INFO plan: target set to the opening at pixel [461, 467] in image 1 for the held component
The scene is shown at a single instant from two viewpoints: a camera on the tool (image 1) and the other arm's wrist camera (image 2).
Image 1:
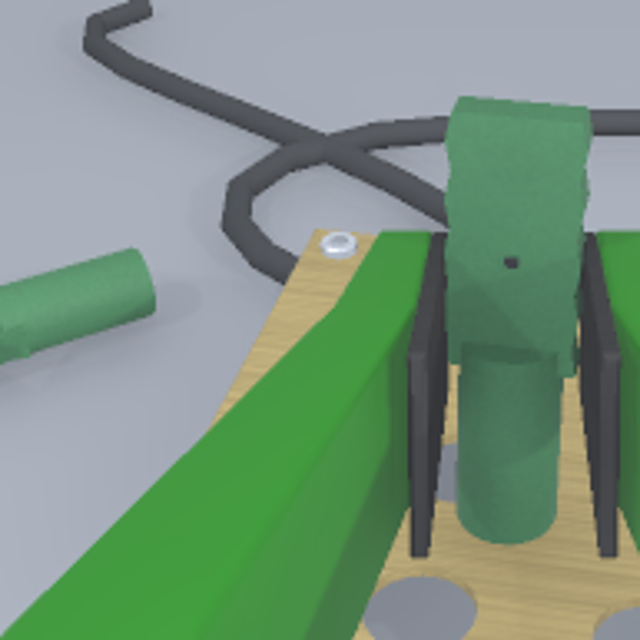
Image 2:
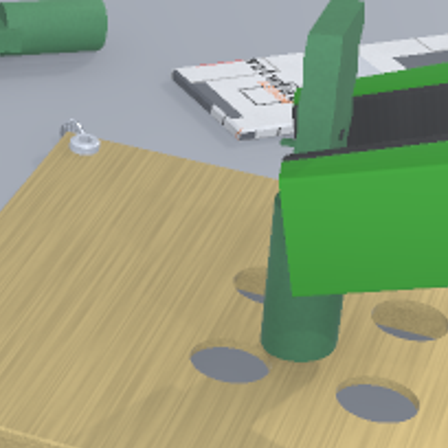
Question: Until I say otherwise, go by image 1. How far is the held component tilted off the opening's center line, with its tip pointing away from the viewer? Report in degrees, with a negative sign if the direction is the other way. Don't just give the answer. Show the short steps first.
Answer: Tip at (506, 513)
50 mm back along its center line: (520, 124)
If it were straight, that would be at (511, 146)
The difference has a component of 23.9 px away from the viewer
At about 4.65 px/mm, that's 23.9 / 4.65 = 5.1 mm
Its back end leans asin(5.1 / 50) = 6° that way, so its tip points toward the viewer
Final answer: -6
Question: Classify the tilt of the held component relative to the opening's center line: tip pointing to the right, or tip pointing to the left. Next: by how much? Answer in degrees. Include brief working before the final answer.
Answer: Tip at (506, 513)
50 mm back along its center line: (520, 124)
If it were straight, that would be at (511, 146)
The difference has a component of 9.0 px to the right
At about 9.63 px/mm, that's 9.0 / 9.63 = 0.9 mm
Its back end leans asin(0.9 / 50) = 1° that way, so its tip points to the left
Final answer: left, 1°
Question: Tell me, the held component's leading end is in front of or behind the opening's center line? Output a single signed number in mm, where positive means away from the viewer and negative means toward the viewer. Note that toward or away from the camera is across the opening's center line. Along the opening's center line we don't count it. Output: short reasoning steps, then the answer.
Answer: Image 1: tip at (506, 513), opening at (461, 467)
Image 2: tip at (298, 343), opening at (230, 360)
Let g be the gap along the axis, d the offset away from image 1's camera, and s the offset to the right in image 1
s ≈ 5.5 mm
In image 1 it looks -5.5 mm out along the axis: 0.75 g + 0.67 d - 0.01 s = -5.5
In image 2 it looks 9.8 mm across the axis (right is positive): -1.0 d - 0.02 s = 9.8
Solving: g = 1.6 mm, d = -9.9 mm
Final answer: -9.9
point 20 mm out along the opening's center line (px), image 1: (460, 337)
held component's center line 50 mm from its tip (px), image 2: (335, 29)
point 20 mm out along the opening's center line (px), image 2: (254, 247)
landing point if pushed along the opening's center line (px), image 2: (296, 352)
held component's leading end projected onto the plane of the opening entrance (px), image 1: (506, 524)
